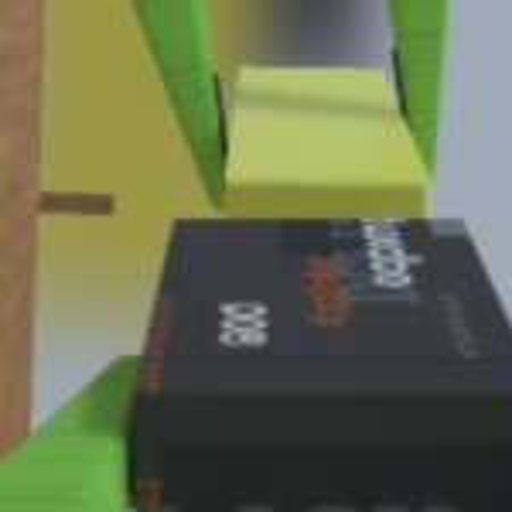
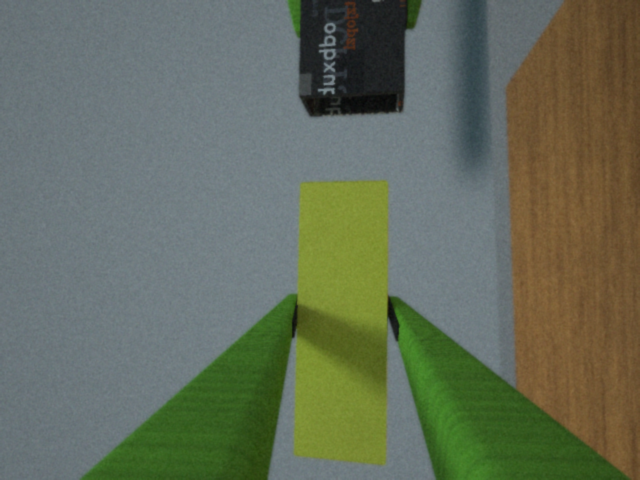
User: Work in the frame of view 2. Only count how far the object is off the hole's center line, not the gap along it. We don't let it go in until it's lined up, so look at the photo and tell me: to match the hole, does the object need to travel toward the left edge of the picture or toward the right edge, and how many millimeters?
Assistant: Toward the right edge, 2 mm
